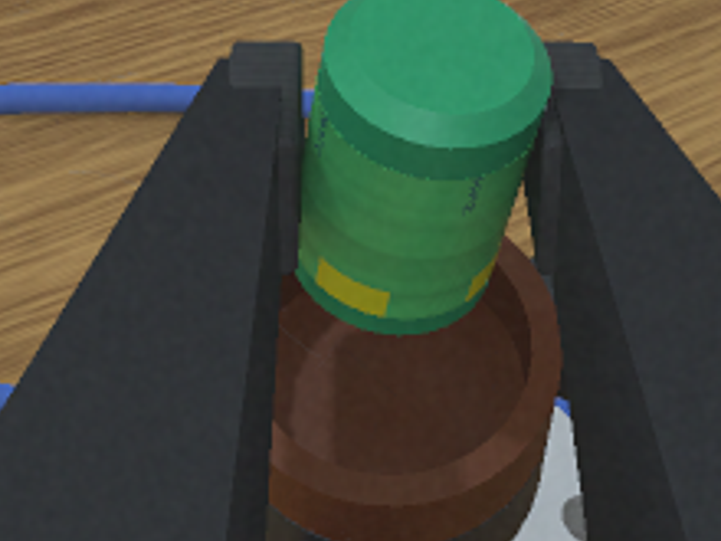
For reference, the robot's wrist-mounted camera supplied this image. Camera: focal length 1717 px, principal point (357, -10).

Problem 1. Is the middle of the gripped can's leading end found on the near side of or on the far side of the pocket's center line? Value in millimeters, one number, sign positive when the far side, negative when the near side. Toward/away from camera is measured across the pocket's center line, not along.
6
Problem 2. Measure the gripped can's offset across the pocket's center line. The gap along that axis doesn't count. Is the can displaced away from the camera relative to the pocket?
Yes
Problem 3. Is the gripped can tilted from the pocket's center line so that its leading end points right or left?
Left
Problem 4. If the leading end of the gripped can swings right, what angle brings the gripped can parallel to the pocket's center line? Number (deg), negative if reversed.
8
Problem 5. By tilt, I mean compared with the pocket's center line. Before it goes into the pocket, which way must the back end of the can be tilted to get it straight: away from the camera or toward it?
The back end must be tilted 6° toward the camera.
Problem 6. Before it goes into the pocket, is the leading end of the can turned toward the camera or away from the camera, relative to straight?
toward
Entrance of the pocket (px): (389, 339)
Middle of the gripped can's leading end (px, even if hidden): (387, 260)
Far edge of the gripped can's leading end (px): (388, 197)
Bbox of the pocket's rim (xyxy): [246, 218, 530, 474]
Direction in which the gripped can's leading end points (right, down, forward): [-0.14, 0.71, 0.69]
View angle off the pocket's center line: 28 deg
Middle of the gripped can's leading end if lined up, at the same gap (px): (389, 313)
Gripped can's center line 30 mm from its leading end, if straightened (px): (392, 77)
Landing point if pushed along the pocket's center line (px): (386, 287)
